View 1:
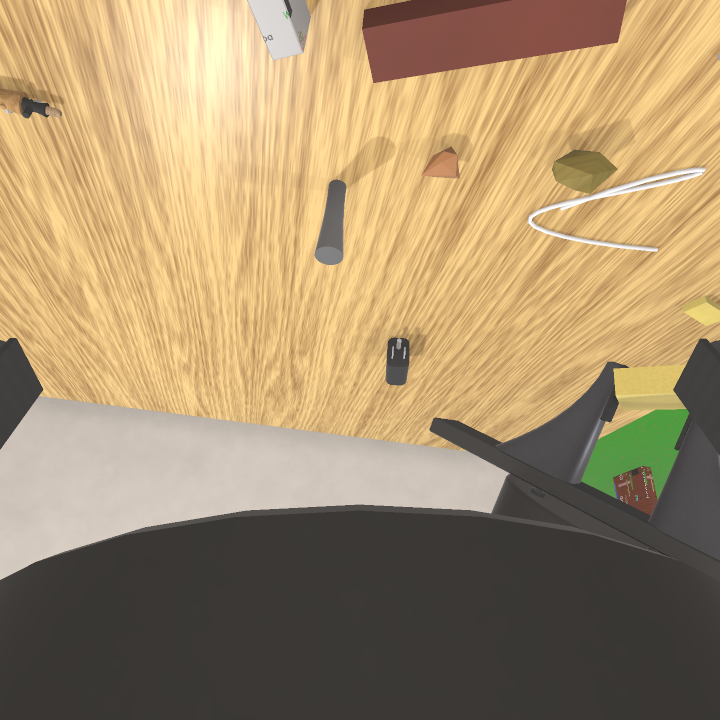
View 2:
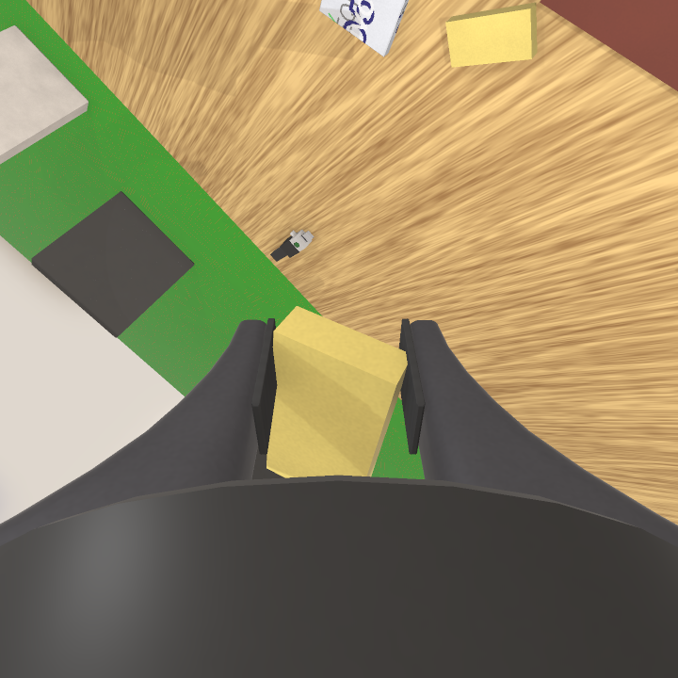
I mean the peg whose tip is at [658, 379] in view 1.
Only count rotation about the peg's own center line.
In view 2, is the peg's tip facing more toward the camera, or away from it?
Away
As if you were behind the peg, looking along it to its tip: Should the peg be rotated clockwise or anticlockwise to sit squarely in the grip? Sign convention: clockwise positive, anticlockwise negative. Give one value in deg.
-25
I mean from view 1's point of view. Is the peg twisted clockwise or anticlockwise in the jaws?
Anticlockwise
